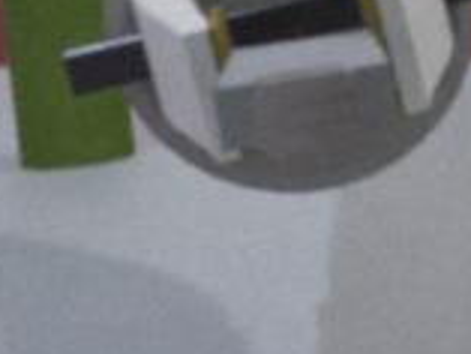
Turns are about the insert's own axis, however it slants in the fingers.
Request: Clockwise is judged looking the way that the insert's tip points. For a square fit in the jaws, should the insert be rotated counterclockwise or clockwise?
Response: clockwise
